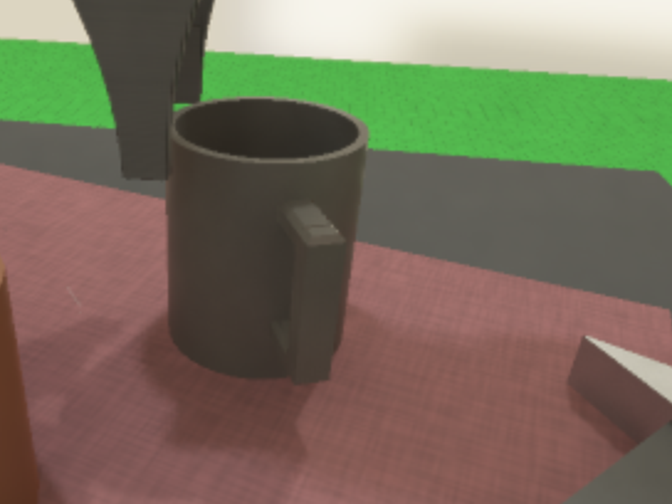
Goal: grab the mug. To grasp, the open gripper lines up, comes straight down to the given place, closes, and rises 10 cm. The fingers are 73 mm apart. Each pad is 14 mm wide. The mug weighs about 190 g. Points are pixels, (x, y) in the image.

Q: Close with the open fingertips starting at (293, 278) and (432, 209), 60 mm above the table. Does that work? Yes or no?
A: Yes
